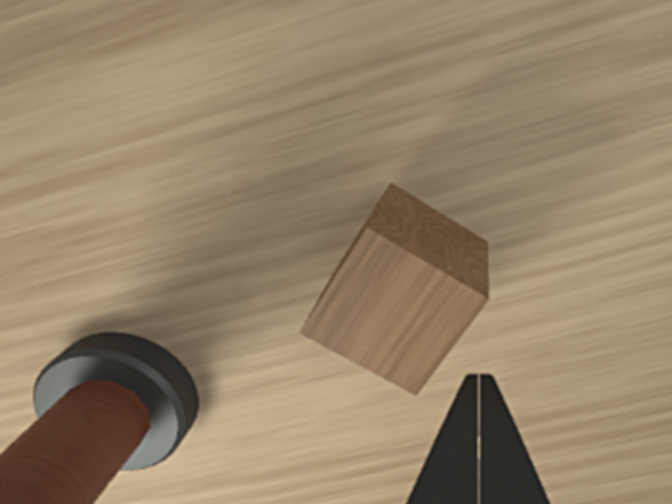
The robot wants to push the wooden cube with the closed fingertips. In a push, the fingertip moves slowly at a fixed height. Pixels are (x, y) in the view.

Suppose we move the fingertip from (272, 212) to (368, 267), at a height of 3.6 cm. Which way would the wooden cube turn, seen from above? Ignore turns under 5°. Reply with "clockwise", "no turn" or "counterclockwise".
no turn

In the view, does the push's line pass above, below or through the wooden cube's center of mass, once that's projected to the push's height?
Through it

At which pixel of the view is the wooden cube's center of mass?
(402, 282)

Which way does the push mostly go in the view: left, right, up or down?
right
